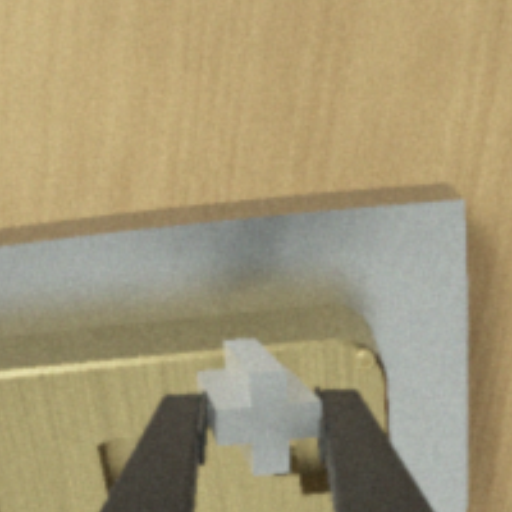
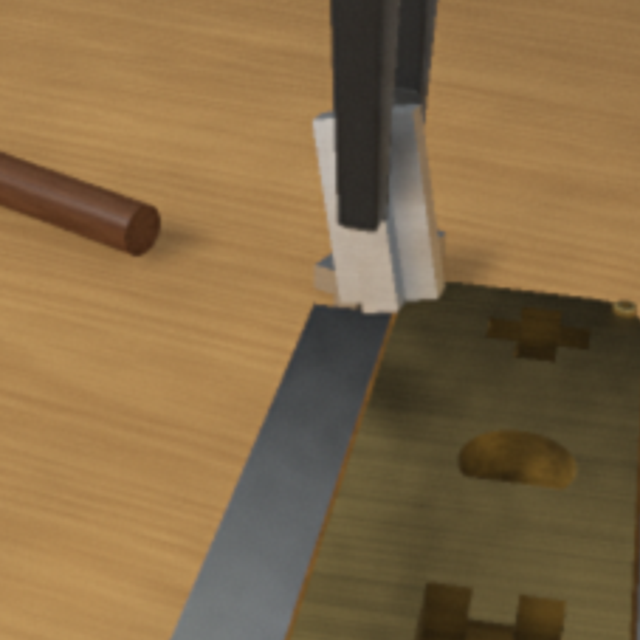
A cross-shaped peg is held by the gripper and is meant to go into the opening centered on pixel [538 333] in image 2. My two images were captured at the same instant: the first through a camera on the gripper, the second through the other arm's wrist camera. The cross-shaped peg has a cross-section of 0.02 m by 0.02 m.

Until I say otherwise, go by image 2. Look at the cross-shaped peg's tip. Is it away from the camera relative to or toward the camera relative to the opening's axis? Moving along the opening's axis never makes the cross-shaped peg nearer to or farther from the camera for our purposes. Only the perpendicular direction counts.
toward

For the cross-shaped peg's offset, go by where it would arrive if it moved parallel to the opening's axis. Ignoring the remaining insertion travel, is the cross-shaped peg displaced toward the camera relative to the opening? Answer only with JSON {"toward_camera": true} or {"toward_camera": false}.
{"toward_camera": true}

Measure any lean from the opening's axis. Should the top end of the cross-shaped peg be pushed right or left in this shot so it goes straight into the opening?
Right.

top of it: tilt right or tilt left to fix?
right

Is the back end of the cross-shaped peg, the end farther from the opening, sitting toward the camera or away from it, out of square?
Away from it

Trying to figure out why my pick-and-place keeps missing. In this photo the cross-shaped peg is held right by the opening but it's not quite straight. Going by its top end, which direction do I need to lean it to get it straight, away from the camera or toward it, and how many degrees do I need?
Toward the camera, 11°
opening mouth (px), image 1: x=314, y=458
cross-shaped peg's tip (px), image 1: x=241, y=382
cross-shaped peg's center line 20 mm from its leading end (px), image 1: x=255, y=402
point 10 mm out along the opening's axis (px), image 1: x=317, y=478
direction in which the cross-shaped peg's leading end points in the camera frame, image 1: [-0.16, -0.20, 0.97]
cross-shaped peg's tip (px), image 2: x=392, y=295
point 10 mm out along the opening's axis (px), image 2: x=542, y=291
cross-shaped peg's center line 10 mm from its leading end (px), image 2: x=385, y=247
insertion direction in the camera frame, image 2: [-0.05, 0.87, 0.48]
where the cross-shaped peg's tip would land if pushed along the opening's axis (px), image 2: x=389, y=353
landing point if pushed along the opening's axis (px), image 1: x=242, y=359

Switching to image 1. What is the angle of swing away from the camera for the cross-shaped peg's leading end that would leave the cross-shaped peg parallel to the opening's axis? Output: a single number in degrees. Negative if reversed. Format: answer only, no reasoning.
-12

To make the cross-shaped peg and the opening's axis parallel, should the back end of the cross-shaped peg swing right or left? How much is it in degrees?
9 degrees left

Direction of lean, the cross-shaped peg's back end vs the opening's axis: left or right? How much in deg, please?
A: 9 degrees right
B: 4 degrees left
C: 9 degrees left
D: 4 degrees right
A
